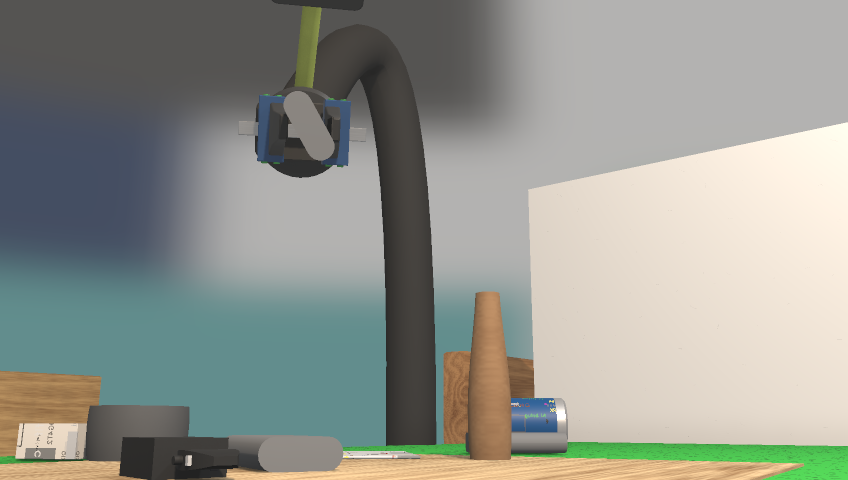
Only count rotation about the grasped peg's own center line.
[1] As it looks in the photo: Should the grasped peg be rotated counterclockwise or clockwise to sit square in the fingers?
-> Clockwise
